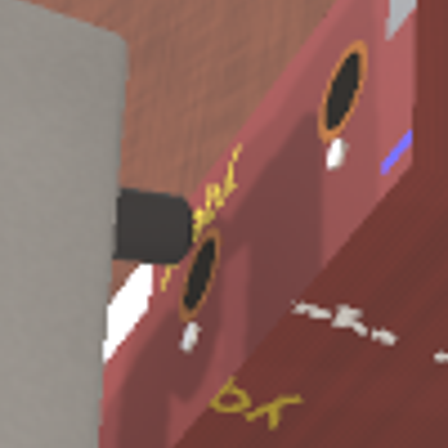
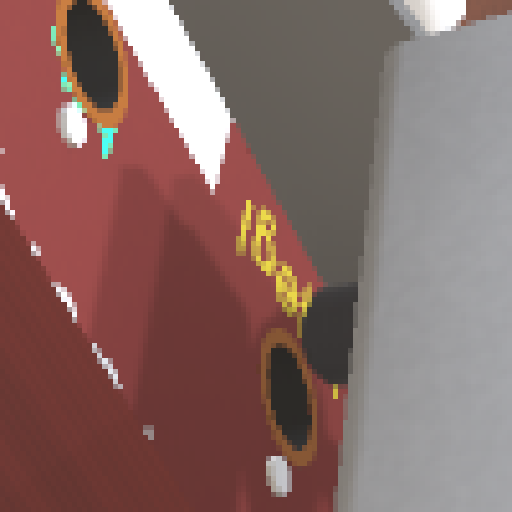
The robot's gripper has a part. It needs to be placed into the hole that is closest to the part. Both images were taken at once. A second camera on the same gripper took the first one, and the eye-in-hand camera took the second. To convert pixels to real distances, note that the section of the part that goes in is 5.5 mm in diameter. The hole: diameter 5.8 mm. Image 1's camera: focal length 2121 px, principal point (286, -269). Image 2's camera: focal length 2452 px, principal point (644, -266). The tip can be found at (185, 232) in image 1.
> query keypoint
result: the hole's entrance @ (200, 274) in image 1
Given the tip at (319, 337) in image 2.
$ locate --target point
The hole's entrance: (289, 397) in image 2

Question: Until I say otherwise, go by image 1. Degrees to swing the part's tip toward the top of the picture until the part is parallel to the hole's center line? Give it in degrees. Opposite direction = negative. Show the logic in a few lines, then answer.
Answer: Tip at (185, 232)
10 mm back along its center line: (64, 215)
If it were straight, that would be at (67, 190)
The difference has a component of 24.9 px toward the bottom of the picture
At about 13.44 px/mm, that's 24.9 / 13.44 = 1.9 mm
Its tail end leans asin(1.9 / 10) = 11° that way, so its tip points toward the top of the picture
So: -11
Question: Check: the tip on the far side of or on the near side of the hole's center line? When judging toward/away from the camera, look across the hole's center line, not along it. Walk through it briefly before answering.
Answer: Image 1: tip at (185, 232), hole at (200, 274)
Image 2: tip at (319, 337), hole at (289, 397)
Let g be the gap along the axis, d the offset away from image 1's camera, and s the offset downward in image 1
s ≈ -2.7 mm
In image 1 it looks 2.1 mm out along the axis: 0.96 g + 0.28 d = 2.1
In image 2 it looks -2.7 mm across the axis (down is positive): -1.0 d + 0.04 s = -2.7
Solving: g = 1.4 mm, d = 2.6 mm
So: Far side
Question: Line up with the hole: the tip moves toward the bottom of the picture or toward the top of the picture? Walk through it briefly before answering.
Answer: Tip at (185, 232), hole at (200, 274)
Gap along the axis ≈ 1.5 mm
Pushed straight in, it lands at (202, 238)
Its miss has a component of 35.5 px toward the top of the picture
Scale that way ≈ 13.31 px/mm
Offset = 35.5 / 13.31 = 2.7 mm
So: Down
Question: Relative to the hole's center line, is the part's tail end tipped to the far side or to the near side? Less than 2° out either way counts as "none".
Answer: Near side
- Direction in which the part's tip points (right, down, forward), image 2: [-0.91, 0.22, 0.36]
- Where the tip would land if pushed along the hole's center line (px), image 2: (295, 344)
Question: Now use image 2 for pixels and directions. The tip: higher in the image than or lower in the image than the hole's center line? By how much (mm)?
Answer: 2.7 mm higher
